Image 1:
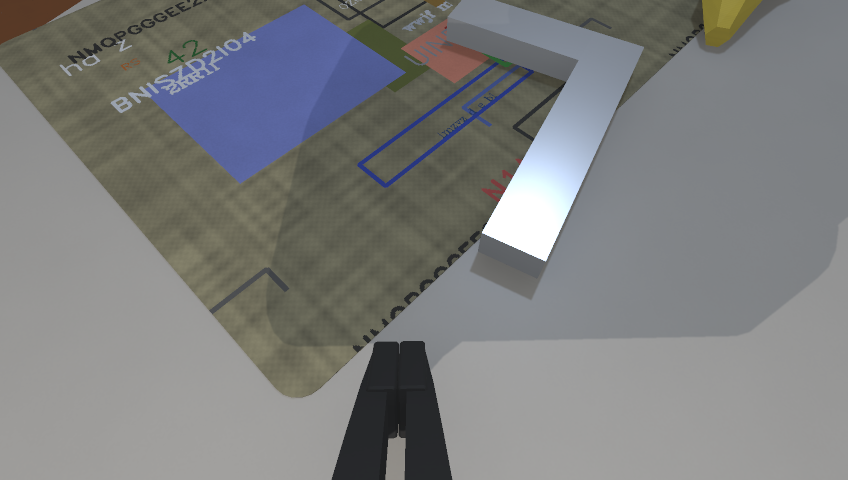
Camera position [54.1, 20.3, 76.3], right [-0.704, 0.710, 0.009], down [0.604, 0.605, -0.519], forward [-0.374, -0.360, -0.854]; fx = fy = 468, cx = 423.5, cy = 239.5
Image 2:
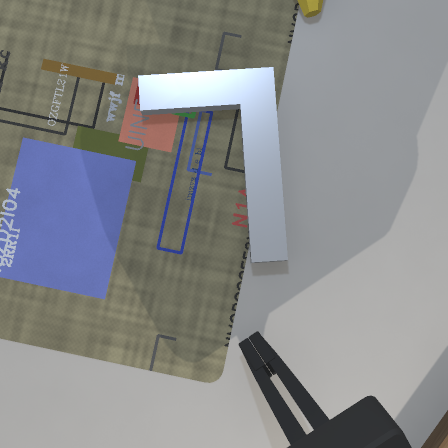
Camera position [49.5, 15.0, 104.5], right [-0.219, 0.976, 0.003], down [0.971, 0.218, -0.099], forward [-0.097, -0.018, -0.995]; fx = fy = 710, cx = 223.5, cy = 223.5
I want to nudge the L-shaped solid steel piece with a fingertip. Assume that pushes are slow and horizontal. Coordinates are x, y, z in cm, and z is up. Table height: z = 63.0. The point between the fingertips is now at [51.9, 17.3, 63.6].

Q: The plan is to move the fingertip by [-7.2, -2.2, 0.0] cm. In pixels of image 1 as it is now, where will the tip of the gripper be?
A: [507, 173]

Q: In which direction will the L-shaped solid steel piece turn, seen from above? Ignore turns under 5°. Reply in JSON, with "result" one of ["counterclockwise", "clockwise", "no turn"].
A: {"result": "no turn"}

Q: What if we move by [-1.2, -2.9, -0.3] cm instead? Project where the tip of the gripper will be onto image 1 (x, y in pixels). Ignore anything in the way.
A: [364, 272]

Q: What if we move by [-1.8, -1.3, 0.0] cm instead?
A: [413, 290]
